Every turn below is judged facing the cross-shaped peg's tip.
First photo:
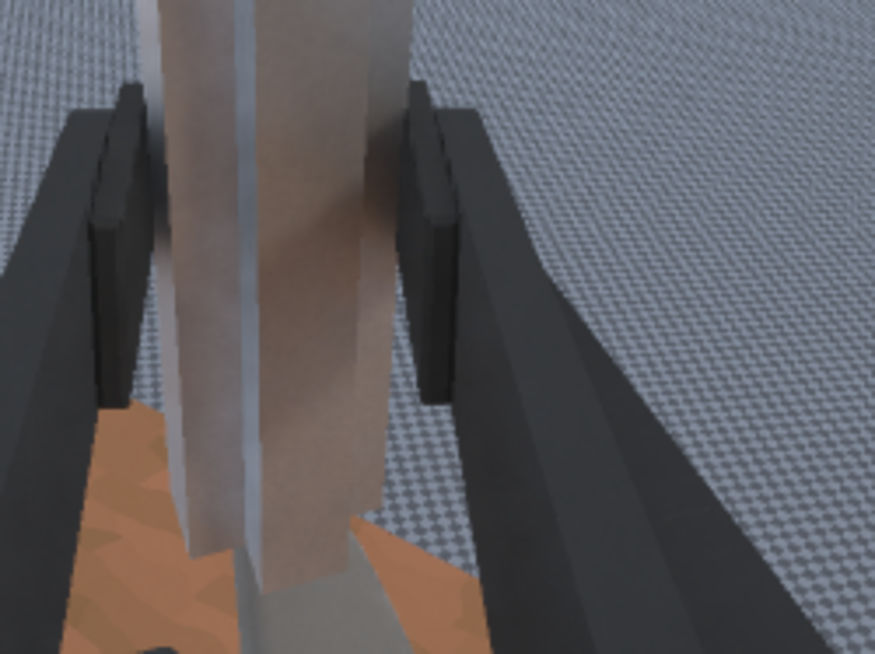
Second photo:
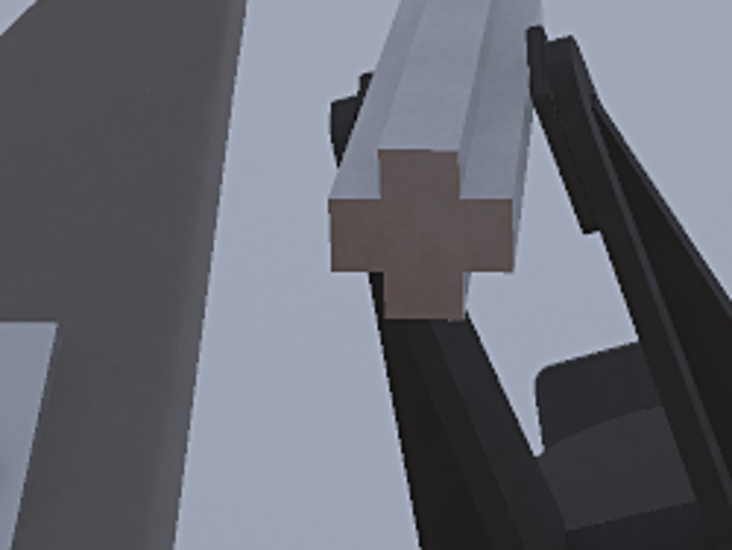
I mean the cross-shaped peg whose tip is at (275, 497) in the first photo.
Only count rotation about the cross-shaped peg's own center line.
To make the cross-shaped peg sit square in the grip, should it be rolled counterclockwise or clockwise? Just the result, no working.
Counterclockwise
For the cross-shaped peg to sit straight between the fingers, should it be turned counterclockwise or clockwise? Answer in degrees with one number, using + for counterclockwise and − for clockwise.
16
